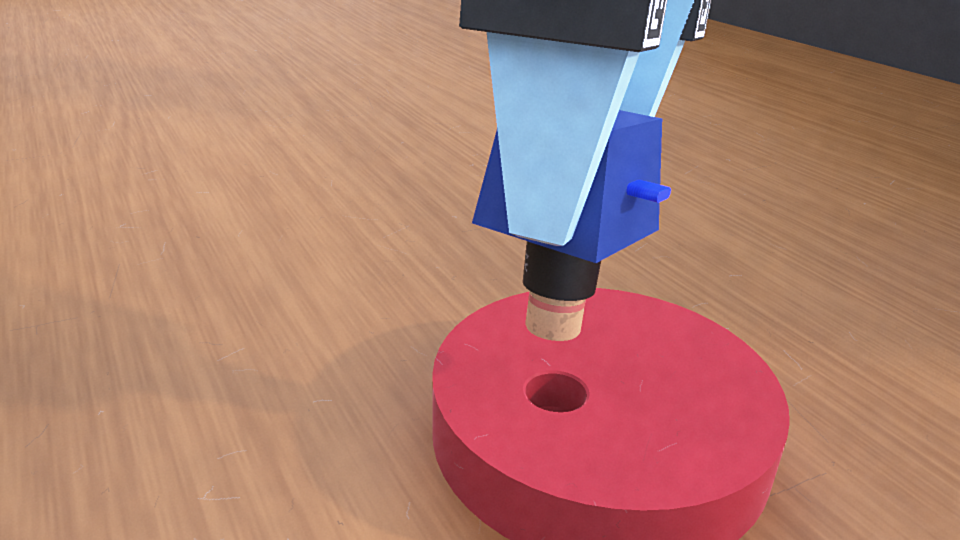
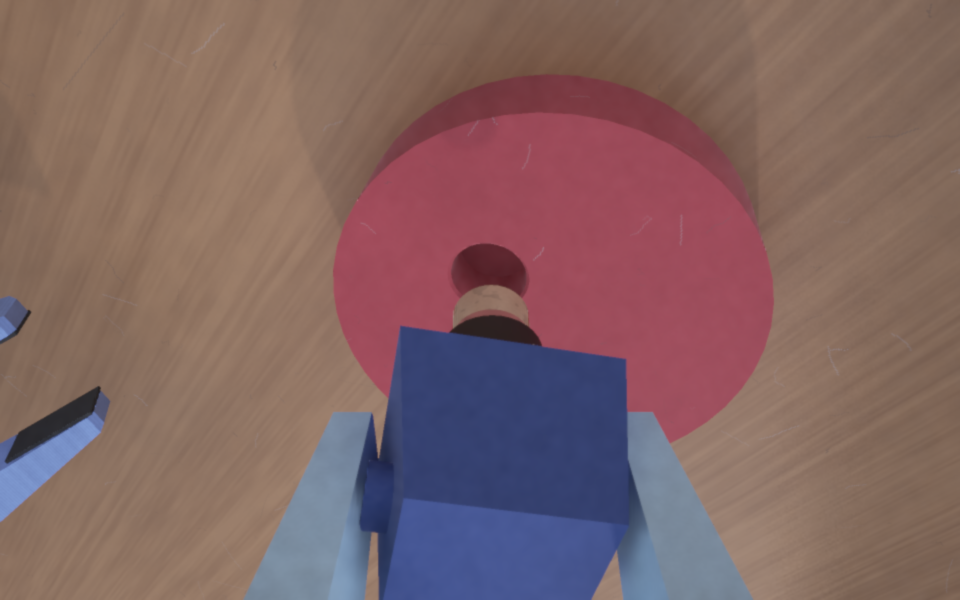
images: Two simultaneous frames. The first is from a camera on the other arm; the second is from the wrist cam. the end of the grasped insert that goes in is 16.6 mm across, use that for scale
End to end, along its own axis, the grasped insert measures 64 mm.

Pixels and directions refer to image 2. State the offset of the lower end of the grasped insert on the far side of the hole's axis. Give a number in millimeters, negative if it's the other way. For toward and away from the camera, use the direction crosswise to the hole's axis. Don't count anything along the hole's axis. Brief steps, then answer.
Image 2: leading end at (490, 314), hole at (488, 277)
Image 1: leading end at (552, 328), hole at (556, 390)
Let g be the gap along the axis, d the offset away from image 2's camera, and s the offset to the right in image 2
s ≈ 2.5 mm
In image 2 it looks 7.7 mm out along the axis: 0.58 g + 0.81 d - 0.01 s = 7.7
In image 1 it looks 18.1 mm out along the axis: 0.79 g - 0.28 d + 0.55 s = 18.1
Solving: g = 19.6 mm, d = -4.5 mm
Answer: -4.5
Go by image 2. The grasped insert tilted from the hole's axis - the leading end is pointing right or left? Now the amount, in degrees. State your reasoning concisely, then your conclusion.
Leading end at (490, 314)
50 mm back along its center line: (494, 498)
If it were straight, that would be at (451, 495)
The difference has a component of 42.7 px right
At about 5.98 px/mm, that's 42.7 / 5.98 = 7.1 mm
Its tail end leans asin(7.1 / 50) = 8° that way, so its leading end points left
Answer: 8 degrees left
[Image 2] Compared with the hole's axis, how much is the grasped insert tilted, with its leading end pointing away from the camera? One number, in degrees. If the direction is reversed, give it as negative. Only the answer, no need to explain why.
1
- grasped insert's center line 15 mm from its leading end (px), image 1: (559, 282)
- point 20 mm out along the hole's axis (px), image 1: (561, 336)
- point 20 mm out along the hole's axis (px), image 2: (476, 328)
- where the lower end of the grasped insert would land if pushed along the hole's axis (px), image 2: (501, 264)
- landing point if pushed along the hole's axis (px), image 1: (547, 380)
